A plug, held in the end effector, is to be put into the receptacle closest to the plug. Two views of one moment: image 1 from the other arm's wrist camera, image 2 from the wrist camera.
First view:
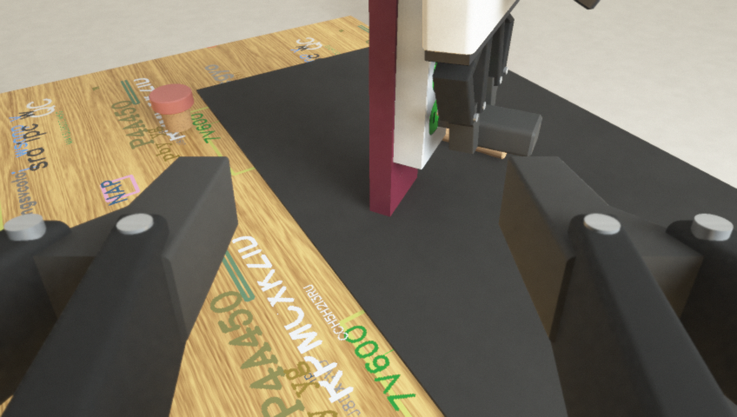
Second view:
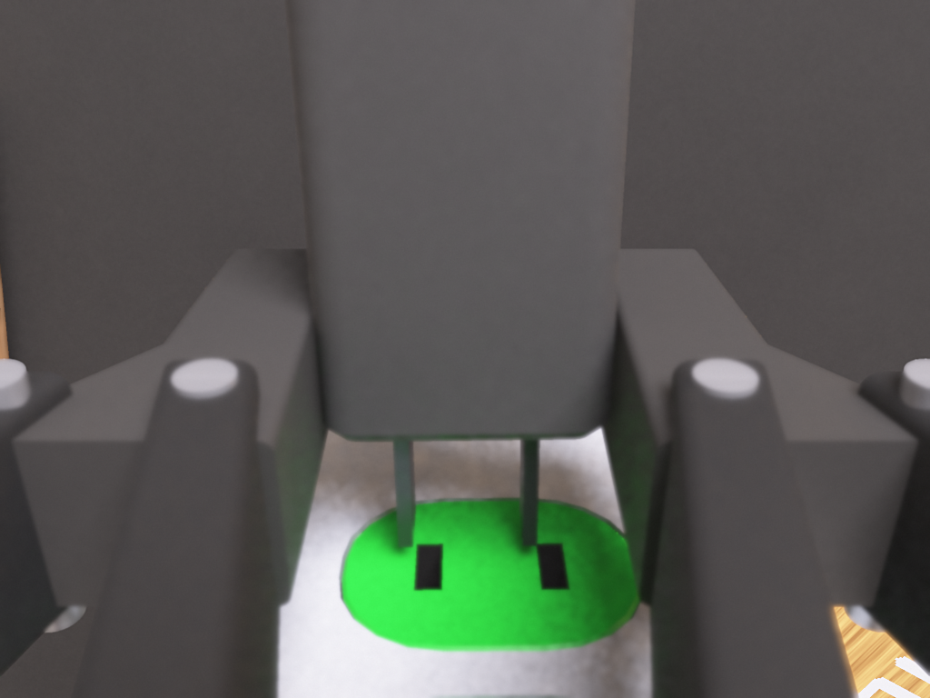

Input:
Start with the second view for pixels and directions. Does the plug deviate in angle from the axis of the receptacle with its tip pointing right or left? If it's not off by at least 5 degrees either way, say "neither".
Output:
neither

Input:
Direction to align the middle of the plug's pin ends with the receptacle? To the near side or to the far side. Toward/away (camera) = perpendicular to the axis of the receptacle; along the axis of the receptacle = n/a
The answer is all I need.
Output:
near side

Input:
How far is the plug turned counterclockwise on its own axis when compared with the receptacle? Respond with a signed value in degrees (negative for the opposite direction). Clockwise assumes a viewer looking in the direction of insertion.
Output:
0

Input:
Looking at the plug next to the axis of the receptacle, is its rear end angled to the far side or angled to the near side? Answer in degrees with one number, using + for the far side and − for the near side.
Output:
-1
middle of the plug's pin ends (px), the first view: (441, 116)
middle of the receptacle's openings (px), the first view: (437, 113)
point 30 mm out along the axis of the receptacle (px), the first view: (483, 123)
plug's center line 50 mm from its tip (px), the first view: (519, 132)
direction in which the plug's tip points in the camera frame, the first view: [-0.91, -0.26, 0.34]
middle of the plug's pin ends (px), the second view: (467, 530)
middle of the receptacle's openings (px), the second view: (490, 566)
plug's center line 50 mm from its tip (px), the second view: (460, 38)
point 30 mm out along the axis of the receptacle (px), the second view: (494, 295)
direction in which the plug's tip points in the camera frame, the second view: [0.01, 0.90, 0.44]
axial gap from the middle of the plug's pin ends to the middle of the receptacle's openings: 2 mm
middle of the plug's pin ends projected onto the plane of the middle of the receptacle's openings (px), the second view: (467, 545)
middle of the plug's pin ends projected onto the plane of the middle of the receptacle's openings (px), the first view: (438, 116)

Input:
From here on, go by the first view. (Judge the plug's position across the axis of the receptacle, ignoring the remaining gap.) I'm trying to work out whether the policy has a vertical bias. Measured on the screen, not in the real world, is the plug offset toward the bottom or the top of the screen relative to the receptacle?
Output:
Bottom

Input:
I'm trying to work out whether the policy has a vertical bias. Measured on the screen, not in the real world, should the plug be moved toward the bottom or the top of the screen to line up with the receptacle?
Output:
Top

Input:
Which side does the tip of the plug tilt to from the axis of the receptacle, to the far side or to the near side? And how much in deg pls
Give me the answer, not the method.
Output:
0 degrees
